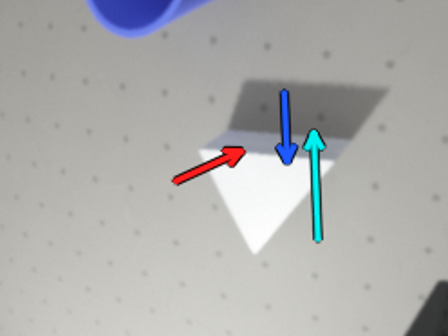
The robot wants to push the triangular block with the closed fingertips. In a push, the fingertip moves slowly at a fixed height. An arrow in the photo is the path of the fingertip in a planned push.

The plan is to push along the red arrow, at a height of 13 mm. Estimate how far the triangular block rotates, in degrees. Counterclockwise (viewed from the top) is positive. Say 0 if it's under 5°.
-24

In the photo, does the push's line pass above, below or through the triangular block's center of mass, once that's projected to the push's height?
Above it

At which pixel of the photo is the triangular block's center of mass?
(271, 178)

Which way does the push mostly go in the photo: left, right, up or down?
right

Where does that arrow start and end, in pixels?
From (176, 180) to (241, 151)
